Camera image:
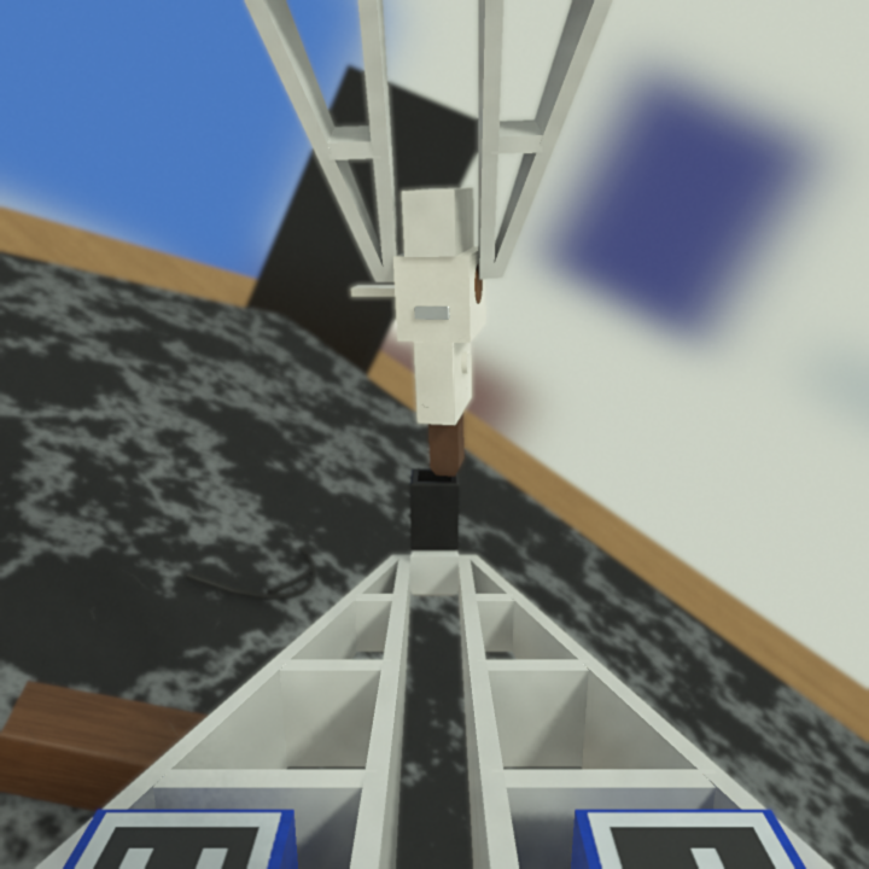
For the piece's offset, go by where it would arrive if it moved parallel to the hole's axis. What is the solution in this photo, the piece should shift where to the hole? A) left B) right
A

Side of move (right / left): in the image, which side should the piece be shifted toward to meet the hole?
Left

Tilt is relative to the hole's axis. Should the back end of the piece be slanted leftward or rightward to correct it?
It should be slanted rightward.

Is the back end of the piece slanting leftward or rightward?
It slants leftward.

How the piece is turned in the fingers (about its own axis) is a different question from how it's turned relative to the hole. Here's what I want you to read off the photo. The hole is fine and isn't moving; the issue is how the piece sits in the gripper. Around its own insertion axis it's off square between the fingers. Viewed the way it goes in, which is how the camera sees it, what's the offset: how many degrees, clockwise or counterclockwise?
14 degrees clockwise

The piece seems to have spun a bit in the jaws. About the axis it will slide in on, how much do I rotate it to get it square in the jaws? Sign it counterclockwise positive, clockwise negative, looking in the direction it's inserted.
14°

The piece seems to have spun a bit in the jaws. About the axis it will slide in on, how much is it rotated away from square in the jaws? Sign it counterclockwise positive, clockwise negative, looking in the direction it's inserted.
-14°

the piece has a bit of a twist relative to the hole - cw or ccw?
cw

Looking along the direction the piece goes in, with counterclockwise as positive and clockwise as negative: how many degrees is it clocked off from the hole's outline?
-14°

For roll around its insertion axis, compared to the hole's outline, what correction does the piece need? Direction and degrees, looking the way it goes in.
Counterclockwise 14°

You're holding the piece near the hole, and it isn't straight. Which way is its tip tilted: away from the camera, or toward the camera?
away

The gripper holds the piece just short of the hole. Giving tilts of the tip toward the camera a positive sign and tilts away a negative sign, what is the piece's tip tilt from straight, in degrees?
-4°

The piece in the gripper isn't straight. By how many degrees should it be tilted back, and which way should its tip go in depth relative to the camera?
4°, tip toward the camera
